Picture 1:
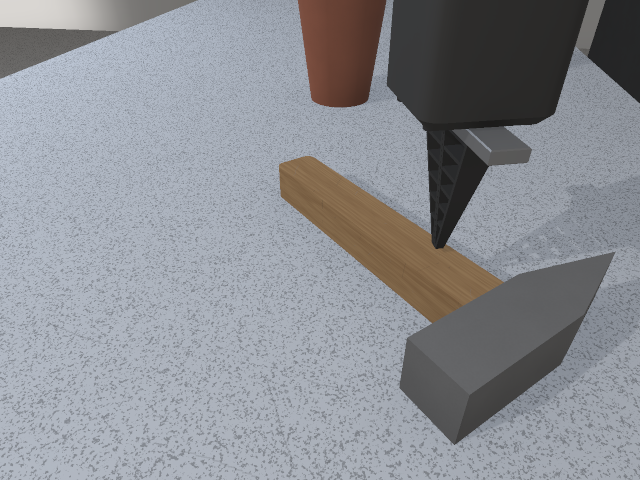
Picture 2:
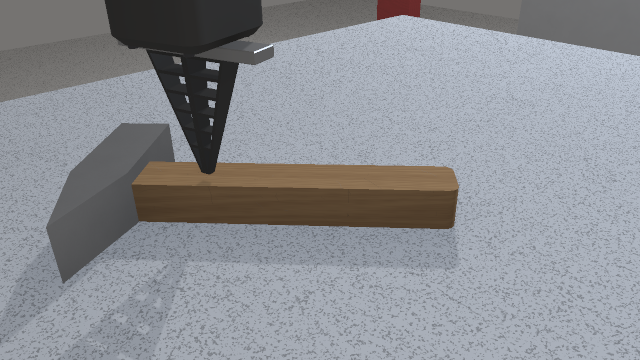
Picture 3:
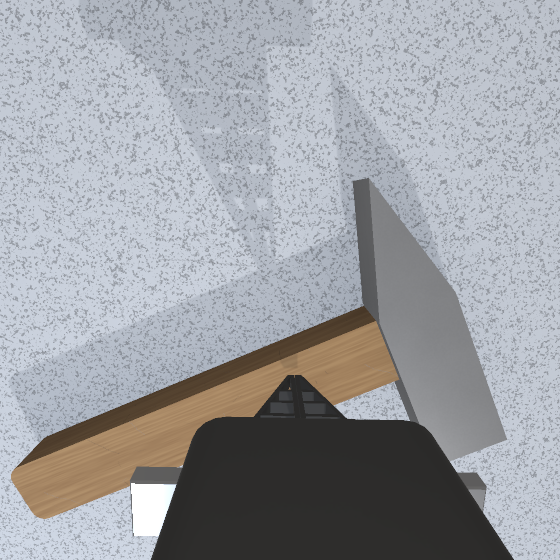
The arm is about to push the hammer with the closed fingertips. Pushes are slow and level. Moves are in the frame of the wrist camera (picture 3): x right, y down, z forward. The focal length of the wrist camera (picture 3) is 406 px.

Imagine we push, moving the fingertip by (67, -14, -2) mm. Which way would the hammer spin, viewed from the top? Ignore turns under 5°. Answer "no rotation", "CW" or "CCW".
no rotation
